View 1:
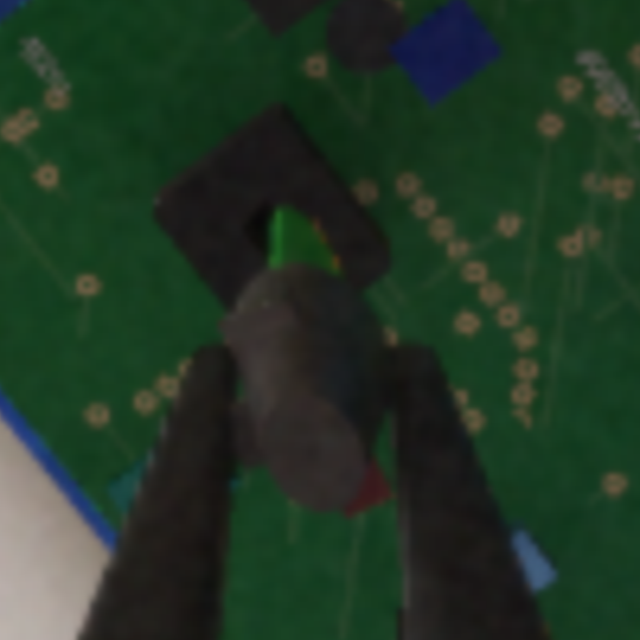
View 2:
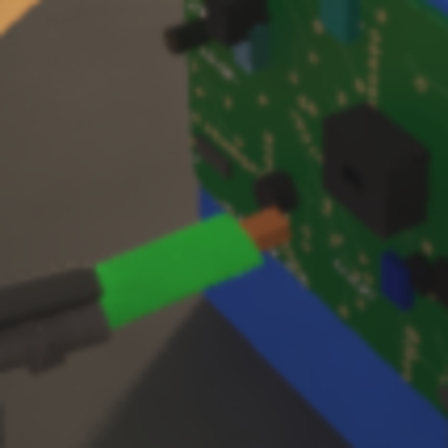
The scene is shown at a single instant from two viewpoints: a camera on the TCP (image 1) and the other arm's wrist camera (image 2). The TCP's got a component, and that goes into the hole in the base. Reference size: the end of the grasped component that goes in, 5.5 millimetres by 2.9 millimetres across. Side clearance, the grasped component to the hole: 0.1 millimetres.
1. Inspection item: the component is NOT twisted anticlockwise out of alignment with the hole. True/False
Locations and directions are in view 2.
True
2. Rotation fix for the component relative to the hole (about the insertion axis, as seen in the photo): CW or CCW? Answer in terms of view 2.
CCW
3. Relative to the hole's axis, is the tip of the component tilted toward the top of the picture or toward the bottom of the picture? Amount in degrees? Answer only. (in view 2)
1° up
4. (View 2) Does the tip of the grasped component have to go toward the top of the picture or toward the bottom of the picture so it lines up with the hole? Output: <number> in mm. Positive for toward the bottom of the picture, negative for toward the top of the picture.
-1.8
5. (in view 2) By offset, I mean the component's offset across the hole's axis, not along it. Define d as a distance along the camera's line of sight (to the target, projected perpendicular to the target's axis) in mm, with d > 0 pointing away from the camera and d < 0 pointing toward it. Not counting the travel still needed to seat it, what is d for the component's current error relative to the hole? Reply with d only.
3.2
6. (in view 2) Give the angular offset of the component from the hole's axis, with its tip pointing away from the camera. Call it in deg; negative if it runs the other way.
-1
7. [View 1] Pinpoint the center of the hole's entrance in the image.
(272, 237)
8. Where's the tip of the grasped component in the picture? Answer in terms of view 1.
(313, 254)
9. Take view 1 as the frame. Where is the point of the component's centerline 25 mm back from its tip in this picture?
(313, 331)
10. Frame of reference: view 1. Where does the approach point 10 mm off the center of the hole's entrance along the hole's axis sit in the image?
(268, 264)
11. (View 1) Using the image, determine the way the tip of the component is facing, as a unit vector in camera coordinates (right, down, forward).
[0.00, -0.14, 0.99]
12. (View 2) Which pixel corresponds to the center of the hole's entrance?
(353, 178)
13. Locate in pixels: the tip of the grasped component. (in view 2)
(281, 221)
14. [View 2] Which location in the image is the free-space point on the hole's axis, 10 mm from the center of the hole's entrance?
(295, 201)
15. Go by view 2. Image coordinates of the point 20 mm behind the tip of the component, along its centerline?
(161, 272)
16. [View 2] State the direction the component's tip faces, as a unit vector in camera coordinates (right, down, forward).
[0.85, -0.36, 0.40]
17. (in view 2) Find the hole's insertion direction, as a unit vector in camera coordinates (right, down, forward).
[0.85, -0.34, 0.41]
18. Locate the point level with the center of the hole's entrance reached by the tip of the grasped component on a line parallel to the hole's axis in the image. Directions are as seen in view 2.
(348, 194)
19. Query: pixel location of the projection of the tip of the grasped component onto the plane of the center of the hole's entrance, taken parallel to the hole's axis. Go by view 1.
(315, 222)
